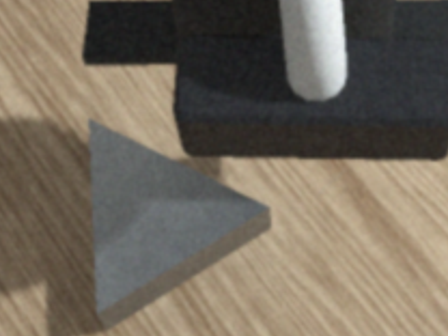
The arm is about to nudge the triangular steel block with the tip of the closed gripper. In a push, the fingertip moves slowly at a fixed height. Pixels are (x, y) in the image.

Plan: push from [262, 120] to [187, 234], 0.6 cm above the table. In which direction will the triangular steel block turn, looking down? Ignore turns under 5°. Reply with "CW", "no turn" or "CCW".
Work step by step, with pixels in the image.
In the image, it goes mostly down.
The center of mass is at [154, 220]. Projected to the push's height, it's at [156, 224].
The push's line passes right of the center of mass.
Pushing down, right of the center of mass, turns it clockwise.
Answer: CW
